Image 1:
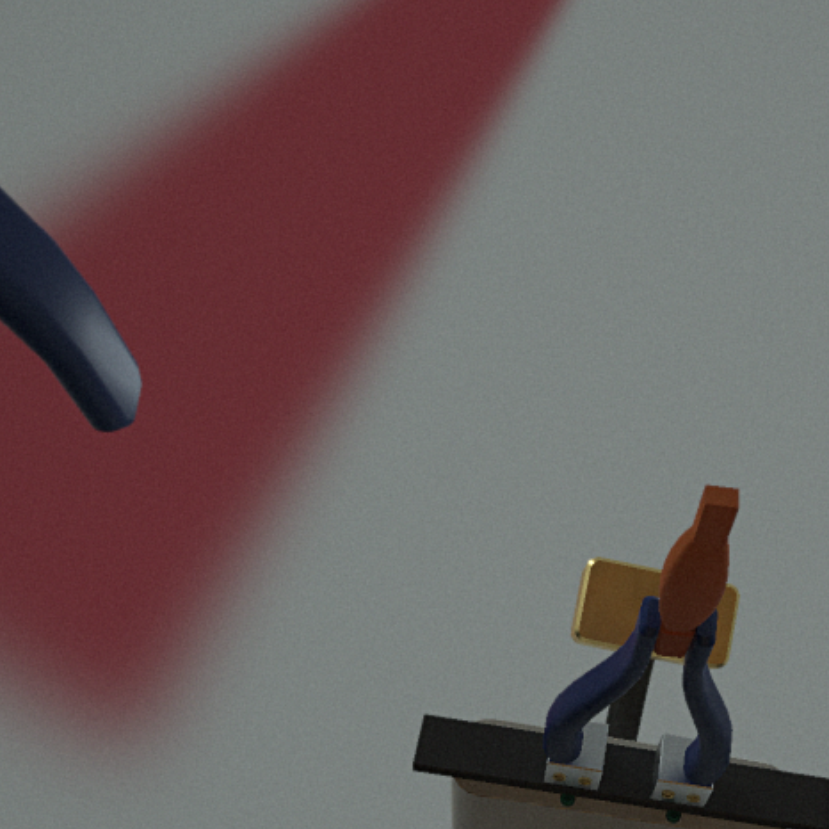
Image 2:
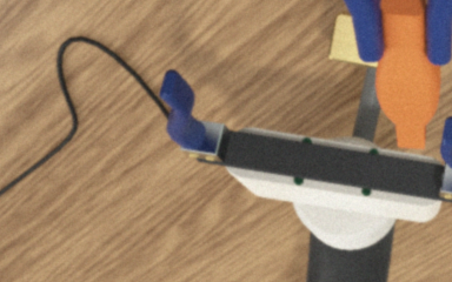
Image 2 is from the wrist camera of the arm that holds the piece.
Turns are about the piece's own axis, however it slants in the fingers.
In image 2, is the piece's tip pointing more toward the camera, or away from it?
Away
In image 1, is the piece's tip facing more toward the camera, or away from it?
Toward
